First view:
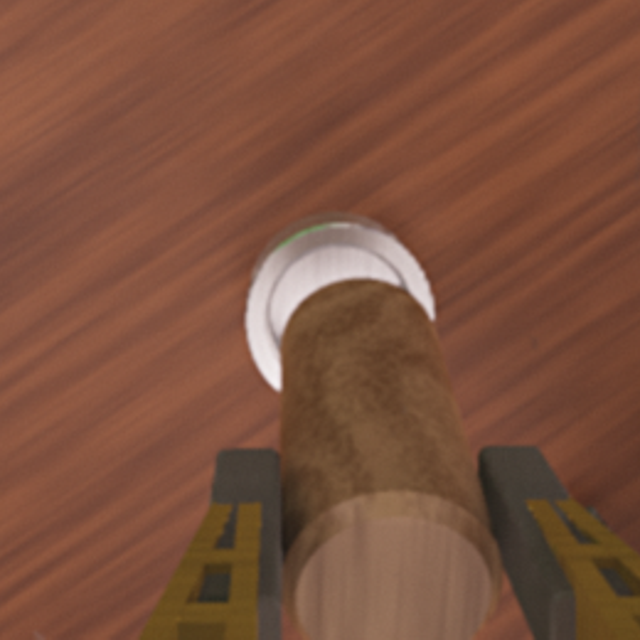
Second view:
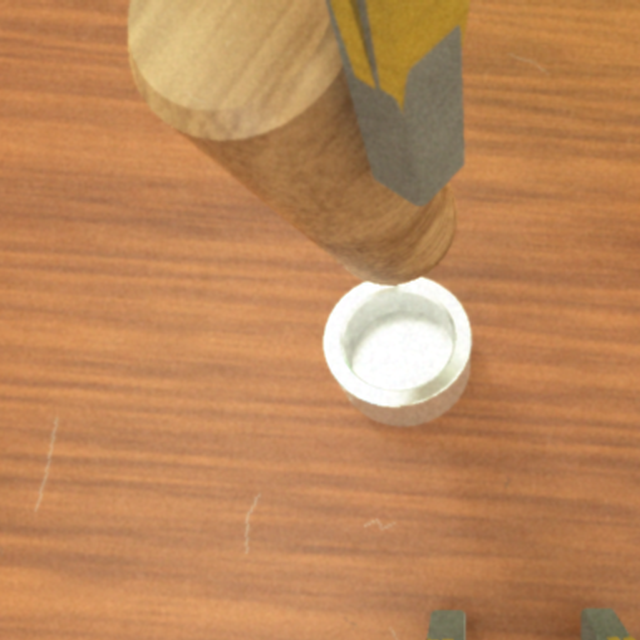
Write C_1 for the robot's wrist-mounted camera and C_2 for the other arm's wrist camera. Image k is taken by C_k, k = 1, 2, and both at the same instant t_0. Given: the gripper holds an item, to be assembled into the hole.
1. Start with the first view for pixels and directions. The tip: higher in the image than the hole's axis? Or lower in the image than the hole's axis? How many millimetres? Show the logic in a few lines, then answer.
Tip at (357, 340), hole at (340, 319)
Gap along the axis ≈ 42.3 mm
Pushed straight in, it lands at (341, 288)
Its miss has a component of 30.9 px up in the image
Scale that way ≈ 4.4 px/mm
Offset = 30.9 / 4.4 = 7.0 mm
Answer: Higher, 7.0 mm

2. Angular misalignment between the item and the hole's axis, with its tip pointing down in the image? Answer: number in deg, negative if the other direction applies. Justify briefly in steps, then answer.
Tip at (357, 340)
50 mm back along its center line: (389, 566)
If it were straight, that would be at (392, 450)
The difference has a component of 125.0 px down in the image
At about 7.89 px/mm, that's 125.0 / 7.89 = 15.8 mm
Its tail end leans asin(15.8 / 50) = 18° that way, so its tip points up in the image
Answer: -18
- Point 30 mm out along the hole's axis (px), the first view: (351, 359)
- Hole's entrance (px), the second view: (398, 336)
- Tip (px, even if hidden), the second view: (395, 225)
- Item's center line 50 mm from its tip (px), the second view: (254, 37)
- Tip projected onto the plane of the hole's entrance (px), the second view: (413, 320)

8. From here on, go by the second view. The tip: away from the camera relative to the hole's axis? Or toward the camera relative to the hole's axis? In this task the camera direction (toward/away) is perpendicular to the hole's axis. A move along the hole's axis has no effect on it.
Away

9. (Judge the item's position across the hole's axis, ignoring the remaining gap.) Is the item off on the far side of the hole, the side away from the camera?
Yes

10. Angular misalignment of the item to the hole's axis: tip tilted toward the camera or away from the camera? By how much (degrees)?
Away, 12 deg

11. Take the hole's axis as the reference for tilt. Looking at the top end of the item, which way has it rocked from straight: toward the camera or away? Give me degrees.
Toward the camera, 12°
